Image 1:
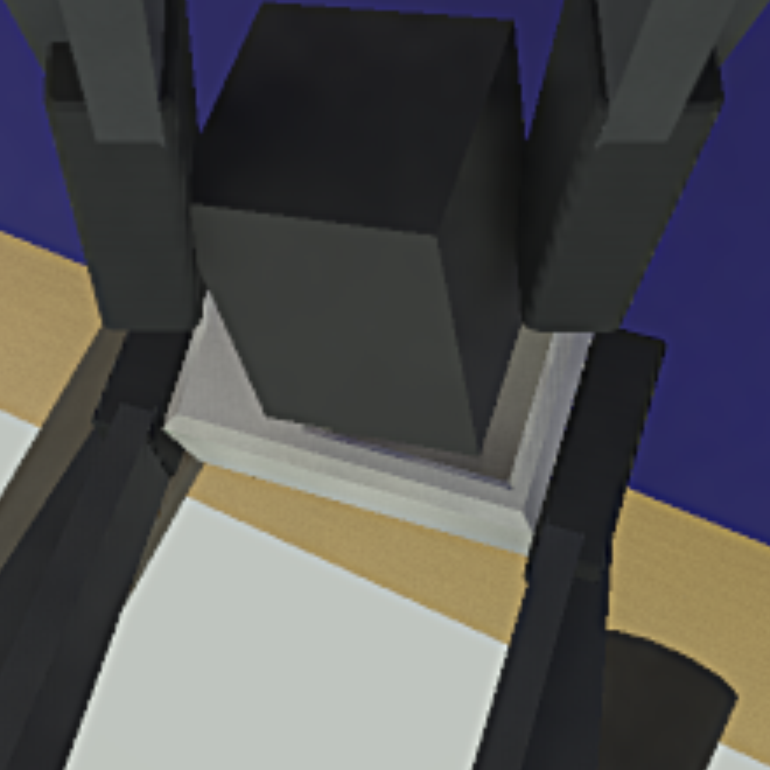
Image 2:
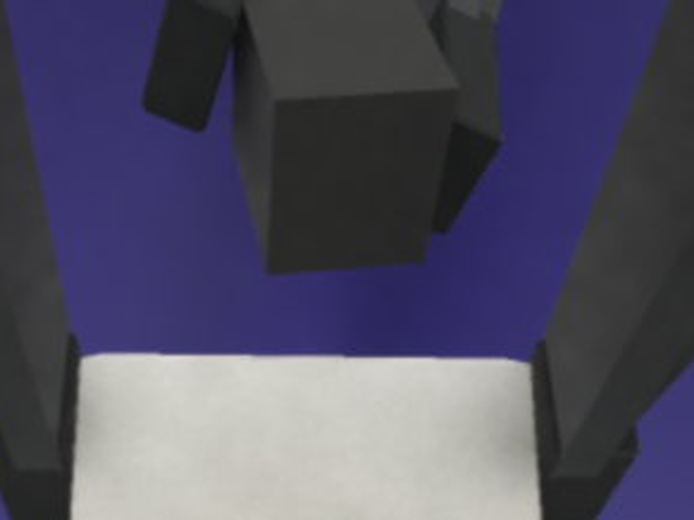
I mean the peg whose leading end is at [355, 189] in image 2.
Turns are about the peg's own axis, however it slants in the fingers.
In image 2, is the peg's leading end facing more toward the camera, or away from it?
toward

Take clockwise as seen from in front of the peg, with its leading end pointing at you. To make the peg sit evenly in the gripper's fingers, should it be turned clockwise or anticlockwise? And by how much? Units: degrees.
19.4° clockwise

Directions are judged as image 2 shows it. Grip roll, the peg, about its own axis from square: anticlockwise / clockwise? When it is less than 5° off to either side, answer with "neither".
anticlockwise

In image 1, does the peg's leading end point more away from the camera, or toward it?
away
